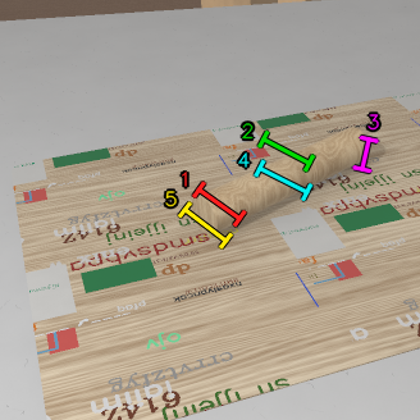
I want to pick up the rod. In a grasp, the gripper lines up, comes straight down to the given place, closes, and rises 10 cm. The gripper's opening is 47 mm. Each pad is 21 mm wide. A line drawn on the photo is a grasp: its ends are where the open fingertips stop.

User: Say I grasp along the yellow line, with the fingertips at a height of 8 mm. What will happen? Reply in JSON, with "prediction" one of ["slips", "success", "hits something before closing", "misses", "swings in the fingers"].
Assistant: {"prediction": "success"}
